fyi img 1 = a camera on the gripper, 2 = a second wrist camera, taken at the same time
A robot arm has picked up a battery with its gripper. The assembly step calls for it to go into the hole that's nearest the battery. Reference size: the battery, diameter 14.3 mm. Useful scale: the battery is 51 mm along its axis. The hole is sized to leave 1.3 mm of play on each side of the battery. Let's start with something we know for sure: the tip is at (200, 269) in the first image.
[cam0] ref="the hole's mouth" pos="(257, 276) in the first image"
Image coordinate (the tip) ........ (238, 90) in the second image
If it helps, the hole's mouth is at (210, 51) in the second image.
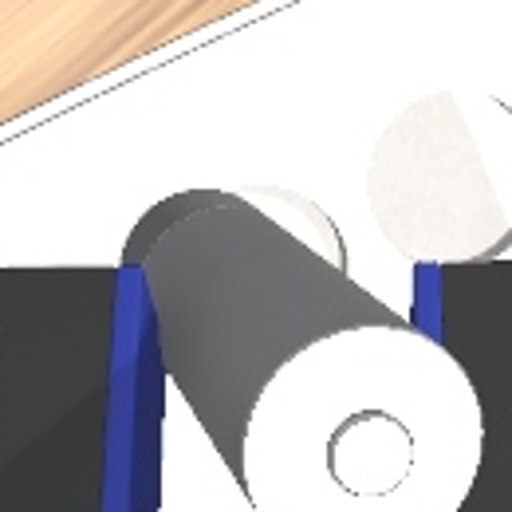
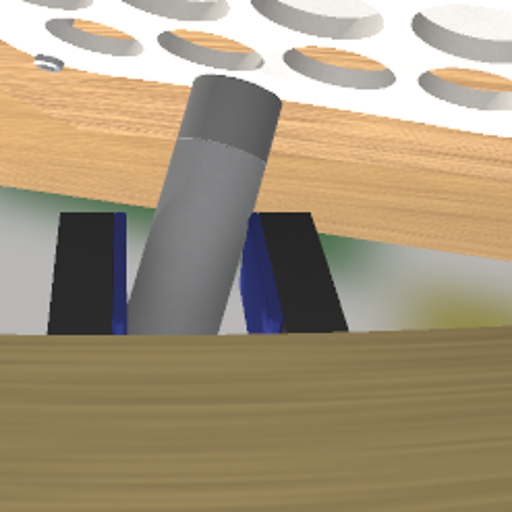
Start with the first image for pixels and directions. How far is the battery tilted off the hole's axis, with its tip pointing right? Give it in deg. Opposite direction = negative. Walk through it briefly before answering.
Tip at (200, 269)
50 mm back along its center line: (366, 450)
If it were straight, that would be at (328, 453)
The difference has a component of 38.7 px right
At about 17.48 px/mm, that's 38.7 / 17.48 = 2.2 mm
Its tail end leans asin(2.2 / 50) = 3° that way, so its tip points left
Final answer: -3

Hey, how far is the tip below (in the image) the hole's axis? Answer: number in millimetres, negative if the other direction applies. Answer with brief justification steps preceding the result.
Tip at (200, 269), hole at (257, 276)
Gap along the axis ≈ 4.3 mm
Pushed straight in, it lands at (193, 259)
Its miss has a component of 21.0 px up in the image
Scale that way ≈ 10.9 px/mm
Offset = 21.0 / 10.9 = 1.9 mm
Final answer: -1.9

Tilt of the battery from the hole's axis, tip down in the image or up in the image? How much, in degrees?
0°

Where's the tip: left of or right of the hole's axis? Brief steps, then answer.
Tip at (200, 269), hole at (257, 276)
Gap along the axis ≈ 4.3 mm
Pushed straight in, it lands at (193, 259)
Its miss has a component of 64.1 px left
Scale that way ≈ 11.02 px/mm
Offset = 64.1 / 11.02 = 5.8 mm
Final answer: Left
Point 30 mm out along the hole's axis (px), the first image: (332, 364)
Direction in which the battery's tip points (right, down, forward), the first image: [-0.27, -0.26, 0.93]
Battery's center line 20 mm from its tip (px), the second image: (203, 214)
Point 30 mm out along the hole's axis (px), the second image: (164, 242)
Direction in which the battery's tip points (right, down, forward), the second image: [0.29, -0.95, 0.09]
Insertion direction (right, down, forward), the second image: [0.24, -0.97, 0.09]
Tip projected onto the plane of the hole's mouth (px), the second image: (244, 64)

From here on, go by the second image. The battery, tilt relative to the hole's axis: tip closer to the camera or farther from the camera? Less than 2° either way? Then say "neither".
neither
